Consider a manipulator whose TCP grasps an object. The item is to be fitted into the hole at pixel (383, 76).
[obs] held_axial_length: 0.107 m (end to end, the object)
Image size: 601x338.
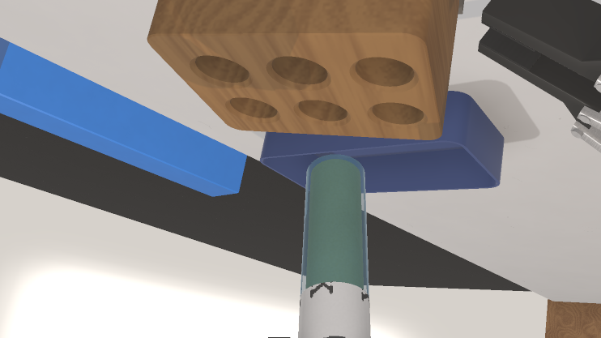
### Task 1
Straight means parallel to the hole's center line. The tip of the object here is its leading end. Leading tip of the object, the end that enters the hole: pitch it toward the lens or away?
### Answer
Toward the lens
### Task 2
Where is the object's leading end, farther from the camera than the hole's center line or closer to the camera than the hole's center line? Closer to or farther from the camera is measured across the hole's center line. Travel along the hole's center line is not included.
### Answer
closer
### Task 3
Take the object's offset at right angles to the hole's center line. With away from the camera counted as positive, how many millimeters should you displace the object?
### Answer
11.7 mm
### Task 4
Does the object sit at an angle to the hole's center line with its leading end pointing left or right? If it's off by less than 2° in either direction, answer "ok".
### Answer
left
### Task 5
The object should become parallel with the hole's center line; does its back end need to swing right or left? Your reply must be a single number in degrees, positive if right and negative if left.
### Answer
-8
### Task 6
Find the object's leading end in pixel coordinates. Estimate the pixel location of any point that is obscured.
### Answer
(335, 172)
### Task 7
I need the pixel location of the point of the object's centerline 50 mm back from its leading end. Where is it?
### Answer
(334, 291)
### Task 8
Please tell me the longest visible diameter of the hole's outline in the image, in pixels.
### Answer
60 px
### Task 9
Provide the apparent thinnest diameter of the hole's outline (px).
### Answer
30 px
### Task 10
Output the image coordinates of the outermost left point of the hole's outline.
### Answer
(354, 71)
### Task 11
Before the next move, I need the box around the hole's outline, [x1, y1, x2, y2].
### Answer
[354, 60, 413, 90]
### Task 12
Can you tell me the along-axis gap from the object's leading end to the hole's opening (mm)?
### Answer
48.3 mm
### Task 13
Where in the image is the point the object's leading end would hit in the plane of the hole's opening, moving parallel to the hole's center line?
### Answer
(356, 56)
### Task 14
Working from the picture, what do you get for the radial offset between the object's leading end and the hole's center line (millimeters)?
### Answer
16.7 mm
